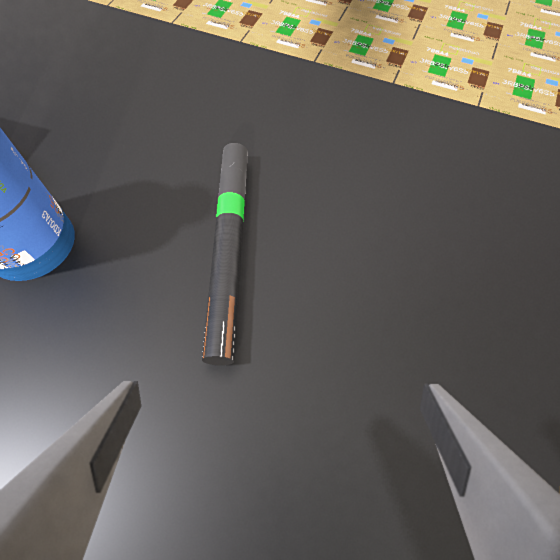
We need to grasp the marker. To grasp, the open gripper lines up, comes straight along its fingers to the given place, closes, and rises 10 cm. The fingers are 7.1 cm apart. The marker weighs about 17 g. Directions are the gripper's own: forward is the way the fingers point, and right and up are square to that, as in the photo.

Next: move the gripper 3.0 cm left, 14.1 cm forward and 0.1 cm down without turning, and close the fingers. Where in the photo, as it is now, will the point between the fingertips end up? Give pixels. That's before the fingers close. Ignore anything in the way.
(229, 237)

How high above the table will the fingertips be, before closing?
1.3 cm

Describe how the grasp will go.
It's held firmly, and lifts cleanly.
